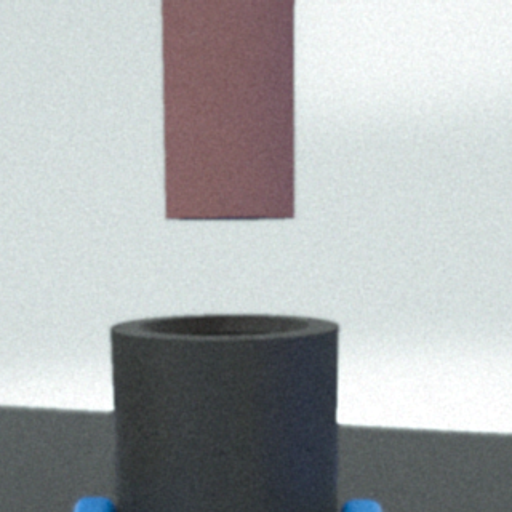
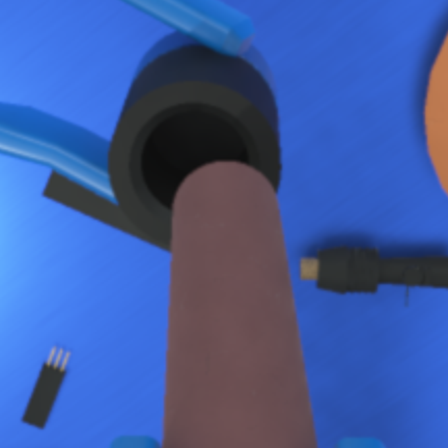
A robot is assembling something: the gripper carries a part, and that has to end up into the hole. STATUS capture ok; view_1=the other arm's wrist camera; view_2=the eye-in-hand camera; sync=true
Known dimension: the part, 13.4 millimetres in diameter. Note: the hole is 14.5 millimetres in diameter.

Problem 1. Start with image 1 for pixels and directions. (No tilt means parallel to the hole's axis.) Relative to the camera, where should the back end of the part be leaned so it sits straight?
Toward the camera
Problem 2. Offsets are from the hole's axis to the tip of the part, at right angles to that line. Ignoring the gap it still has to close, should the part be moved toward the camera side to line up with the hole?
Yes
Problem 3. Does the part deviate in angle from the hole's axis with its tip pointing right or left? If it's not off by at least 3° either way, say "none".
none
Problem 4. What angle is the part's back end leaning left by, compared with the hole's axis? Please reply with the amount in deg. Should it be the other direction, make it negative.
-0.2
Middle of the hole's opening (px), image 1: (224, 325)
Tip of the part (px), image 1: (229, 219)
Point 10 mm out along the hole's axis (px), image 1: (223, 223)
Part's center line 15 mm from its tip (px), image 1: (228, 67)
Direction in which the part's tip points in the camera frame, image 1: [0.01, 0.99, 0.17]
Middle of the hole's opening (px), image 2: (194, 167)
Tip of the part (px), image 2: (226, 212)
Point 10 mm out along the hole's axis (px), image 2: (191, 190)
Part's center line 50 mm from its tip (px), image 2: (236, 394)
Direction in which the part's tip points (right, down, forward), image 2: [-0.03, -0.44, 0.90]
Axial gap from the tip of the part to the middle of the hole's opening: 10 mm
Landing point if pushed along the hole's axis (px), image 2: (227, 187)
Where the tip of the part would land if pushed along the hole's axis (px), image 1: (231, 319)
